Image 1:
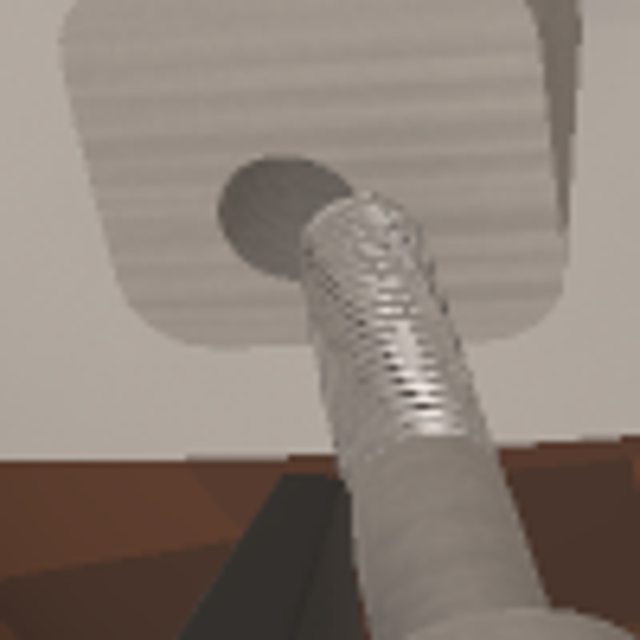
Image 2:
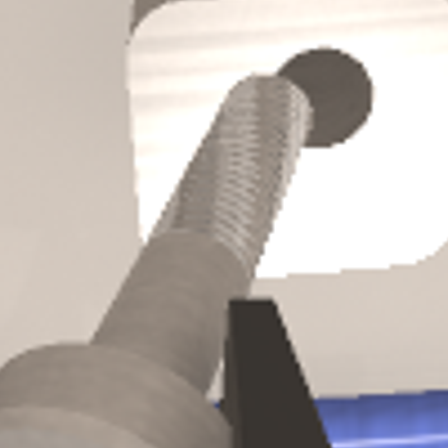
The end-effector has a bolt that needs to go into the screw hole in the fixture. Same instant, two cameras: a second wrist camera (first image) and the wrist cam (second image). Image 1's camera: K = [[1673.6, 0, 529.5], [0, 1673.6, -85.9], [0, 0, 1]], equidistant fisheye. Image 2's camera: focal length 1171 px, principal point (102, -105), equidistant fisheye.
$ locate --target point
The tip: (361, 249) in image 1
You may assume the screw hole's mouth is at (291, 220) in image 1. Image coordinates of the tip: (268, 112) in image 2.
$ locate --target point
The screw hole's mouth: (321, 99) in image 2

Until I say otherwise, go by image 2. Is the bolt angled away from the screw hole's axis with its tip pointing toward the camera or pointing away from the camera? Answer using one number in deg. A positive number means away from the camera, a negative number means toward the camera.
-1

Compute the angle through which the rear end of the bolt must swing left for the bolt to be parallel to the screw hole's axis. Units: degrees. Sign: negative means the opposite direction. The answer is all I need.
-17

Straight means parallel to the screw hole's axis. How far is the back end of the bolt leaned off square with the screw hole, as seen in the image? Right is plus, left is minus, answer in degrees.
-17°

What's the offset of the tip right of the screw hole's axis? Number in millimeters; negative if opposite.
-4.7
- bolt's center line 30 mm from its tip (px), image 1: (440, 553)
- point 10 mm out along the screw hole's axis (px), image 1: (261, 314)
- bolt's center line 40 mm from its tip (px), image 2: (125, 416)
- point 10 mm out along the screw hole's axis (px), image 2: (335, 142)
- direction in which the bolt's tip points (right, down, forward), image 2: [0.32, -0.27, 0.91]
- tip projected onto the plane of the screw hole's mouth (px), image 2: (265, 100)
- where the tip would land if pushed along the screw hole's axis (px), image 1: (368, 221)

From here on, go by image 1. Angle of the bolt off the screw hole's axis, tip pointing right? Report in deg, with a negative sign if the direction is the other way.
-13

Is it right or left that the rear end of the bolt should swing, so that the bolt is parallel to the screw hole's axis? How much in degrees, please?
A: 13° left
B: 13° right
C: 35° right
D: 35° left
A

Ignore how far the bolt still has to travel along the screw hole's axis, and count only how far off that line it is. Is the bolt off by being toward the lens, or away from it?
Toward the lens, 1.6 mm.
